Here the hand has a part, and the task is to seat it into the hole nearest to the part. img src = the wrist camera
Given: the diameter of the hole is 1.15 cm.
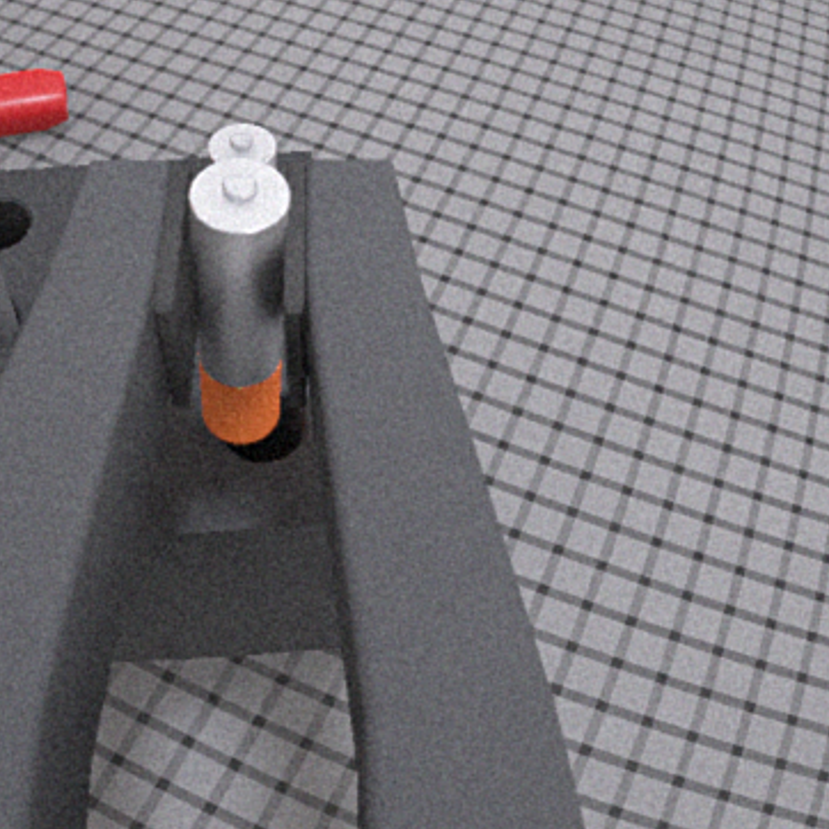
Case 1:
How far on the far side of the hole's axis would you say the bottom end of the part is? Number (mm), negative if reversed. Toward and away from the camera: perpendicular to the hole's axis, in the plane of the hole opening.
1.6
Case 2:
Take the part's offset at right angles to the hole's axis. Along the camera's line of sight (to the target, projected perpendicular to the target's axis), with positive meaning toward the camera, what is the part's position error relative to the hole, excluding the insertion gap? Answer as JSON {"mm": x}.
{"mm": -1.6}
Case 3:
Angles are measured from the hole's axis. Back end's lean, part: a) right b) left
a
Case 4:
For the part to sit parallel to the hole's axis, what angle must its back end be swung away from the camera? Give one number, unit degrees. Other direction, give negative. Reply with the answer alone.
1
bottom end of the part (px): (240, 411)
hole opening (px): (262, 425)
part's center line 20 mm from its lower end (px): (240, 327)
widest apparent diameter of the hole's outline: 83 px
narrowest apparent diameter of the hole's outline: 70 px
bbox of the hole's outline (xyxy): [221, 390, 304, 461]
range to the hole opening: 14.2 cm
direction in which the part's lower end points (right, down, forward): [-0.06, 0.70, 0.71]
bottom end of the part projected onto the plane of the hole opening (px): (241, 416)
